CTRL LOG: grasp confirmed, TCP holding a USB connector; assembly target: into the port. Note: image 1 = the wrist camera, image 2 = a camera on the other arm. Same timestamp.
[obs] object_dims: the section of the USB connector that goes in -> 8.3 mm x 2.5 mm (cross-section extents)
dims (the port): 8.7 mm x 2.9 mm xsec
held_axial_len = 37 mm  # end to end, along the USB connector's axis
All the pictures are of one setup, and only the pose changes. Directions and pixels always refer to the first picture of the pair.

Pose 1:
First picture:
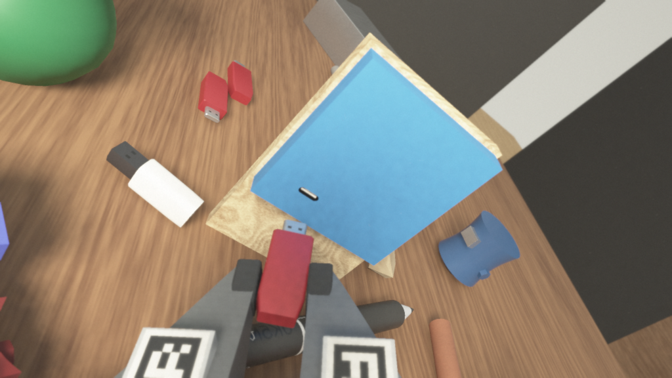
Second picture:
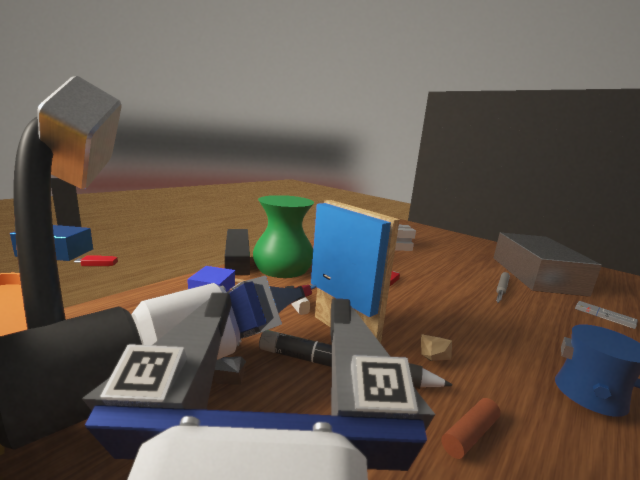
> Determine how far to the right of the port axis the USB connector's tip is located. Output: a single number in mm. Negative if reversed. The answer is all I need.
-3.4
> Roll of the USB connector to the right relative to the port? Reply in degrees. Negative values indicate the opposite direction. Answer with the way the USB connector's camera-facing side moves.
-26.5
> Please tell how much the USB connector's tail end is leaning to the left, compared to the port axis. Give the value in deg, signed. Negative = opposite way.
3.3
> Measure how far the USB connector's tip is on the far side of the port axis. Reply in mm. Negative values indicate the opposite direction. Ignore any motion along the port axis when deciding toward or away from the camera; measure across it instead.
4.0
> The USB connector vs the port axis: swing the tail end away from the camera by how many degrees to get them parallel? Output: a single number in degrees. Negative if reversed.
-5.4
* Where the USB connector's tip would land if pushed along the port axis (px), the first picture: (298, 201)

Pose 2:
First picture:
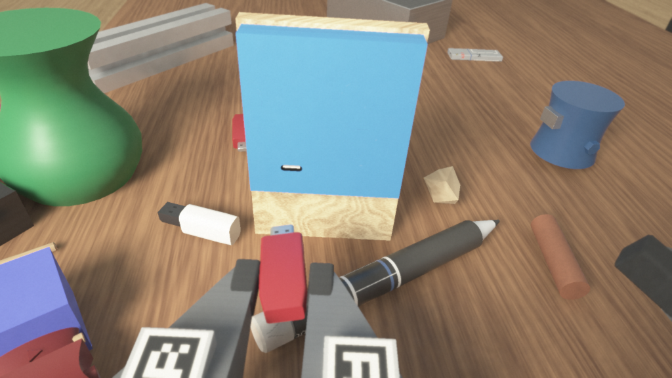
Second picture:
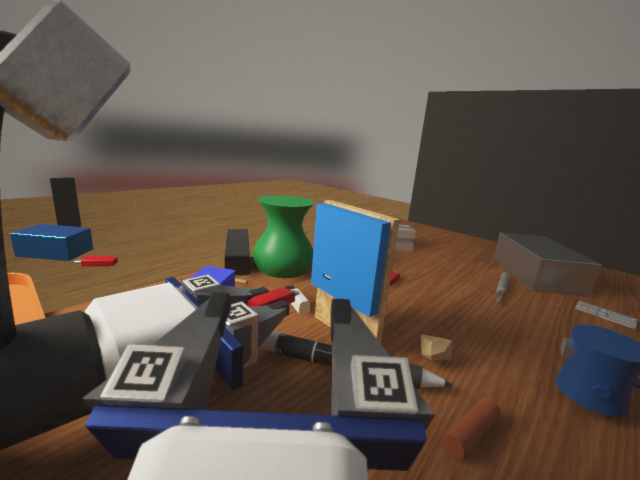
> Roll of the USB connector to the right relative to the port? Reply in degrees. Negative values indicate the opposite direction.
-6.6
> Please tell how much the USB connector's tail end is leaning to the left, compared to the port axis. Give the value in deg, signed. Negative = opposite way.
-7.2
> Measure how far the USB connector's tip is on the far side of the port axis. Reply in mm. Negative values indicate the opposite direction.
5.0
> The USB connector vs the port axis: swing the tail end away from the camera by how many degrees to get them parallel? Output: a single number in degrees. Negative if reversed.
3.8
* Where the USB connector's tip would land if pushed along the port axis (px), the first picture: (290, 178)

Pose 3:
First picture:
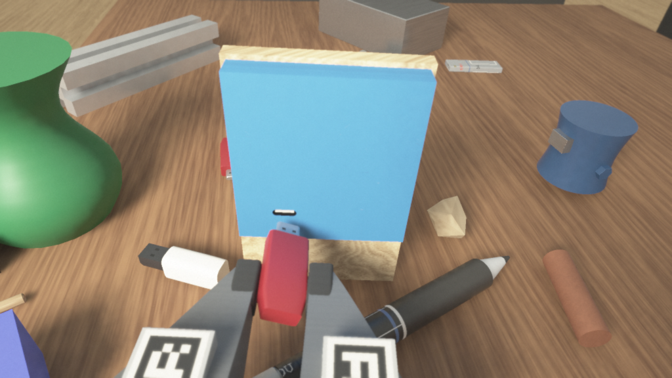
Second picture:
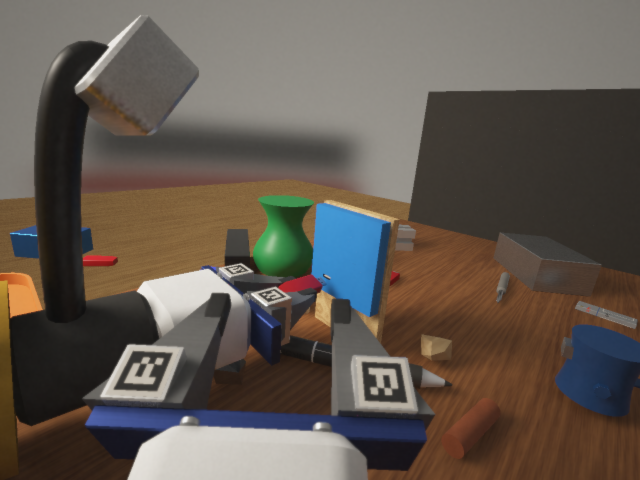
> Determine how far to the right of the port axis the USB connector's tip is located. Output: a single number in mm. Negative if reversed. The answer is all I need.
2.0
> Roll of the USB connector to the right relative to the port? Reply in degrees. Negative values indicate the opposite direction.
19.7
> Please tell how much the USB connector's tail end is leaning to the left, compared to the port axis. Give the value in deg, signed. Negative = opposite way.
-1.5
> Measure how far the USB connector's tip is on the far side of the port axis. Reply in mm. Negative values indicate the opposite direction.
1.4
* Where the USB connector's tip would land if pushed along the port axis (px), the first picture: (289, 216)

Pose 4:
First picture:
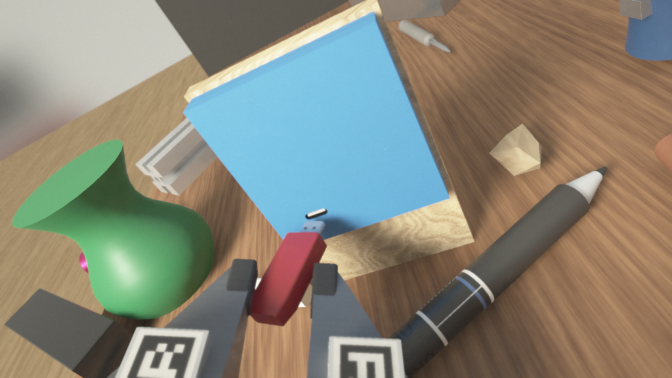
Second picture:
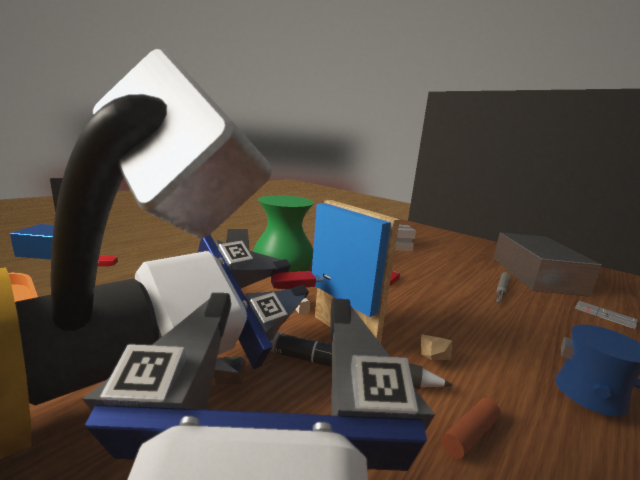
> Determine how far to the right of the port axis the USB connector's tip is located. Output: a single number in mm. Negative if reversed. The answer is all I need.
-0.1
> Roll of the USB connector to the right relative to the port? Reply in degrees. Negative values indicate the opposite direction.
0.6
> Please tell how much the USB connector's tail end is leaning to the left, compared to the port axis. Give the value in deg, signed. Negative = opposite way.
18.9
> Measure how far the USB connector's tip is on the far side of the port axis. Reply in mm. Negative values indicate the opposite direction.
0.0
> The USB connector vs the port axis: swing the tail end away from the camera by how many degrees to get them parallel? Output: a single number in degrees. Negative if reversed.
-11.4
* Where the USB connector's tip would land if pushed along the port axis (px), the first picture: (316, 214)

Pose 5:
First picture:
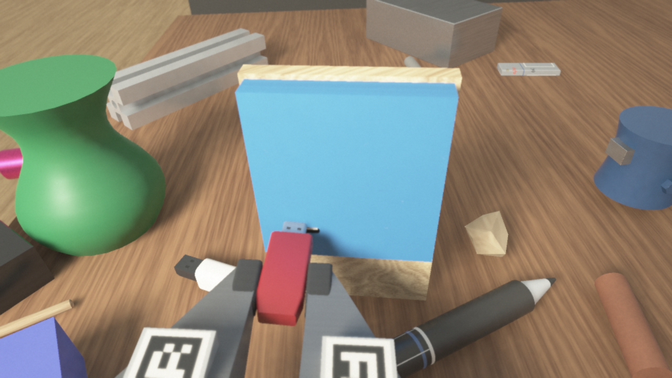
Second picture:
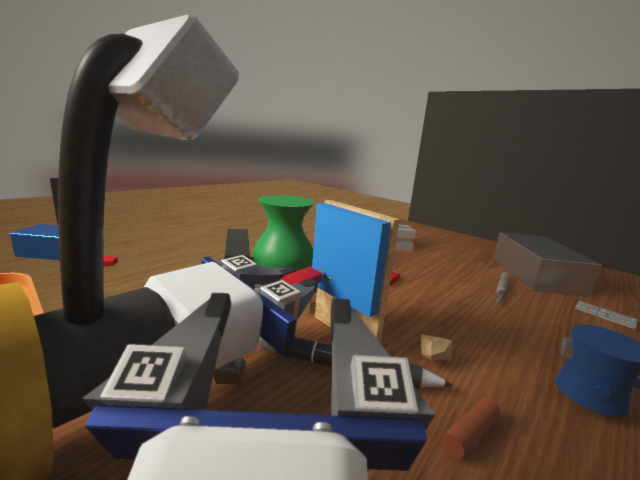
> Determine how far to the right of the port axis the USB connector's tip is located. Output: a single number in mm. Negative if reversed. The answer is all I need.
-4.8
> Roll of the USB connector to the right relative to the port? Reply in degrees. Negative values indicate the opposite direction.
4.6
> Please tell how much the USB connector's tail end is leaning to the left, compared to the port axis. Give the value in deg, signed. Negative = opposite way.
-2.6
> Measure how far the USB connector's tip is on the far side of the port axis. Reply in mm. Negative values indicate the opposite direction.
-1.8
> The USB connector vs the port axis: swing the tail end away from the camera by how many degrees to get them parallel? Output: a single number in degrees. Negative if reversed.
-2.9
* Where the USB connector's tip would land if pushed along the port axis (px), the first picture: (295, 223)

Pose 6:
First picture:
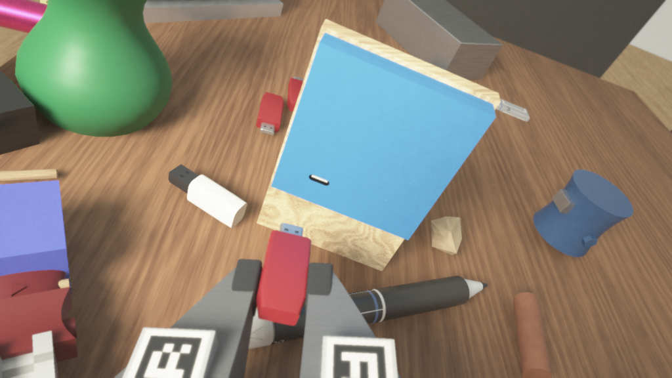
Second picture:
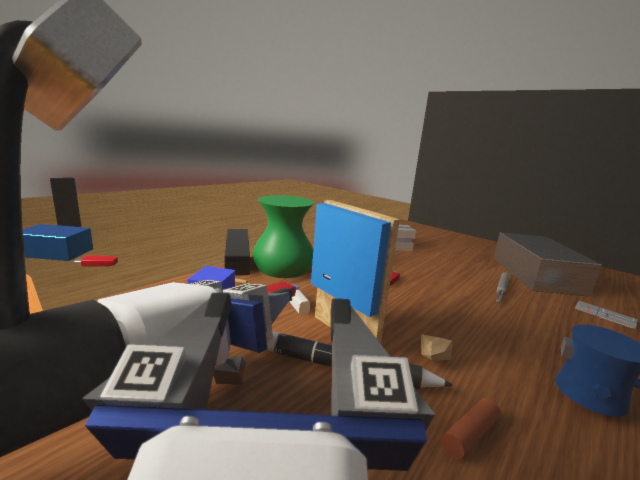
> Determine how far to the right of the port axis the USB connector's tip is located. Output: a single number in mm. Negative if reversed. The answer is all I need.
-3.6
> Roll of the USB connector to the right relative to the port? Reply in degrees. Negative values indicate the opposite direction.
-2.2
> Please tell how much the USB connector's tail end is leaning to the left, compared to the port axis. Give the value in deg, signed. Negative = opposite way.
-8.5
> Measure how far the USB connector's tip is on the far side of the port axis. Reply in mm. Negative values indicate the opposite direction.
2.5
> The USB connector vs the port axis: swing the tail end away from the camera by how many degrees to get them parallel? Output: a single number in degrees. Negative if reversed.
4.4
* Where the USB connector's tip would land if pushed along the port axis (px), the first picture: (308, 181)
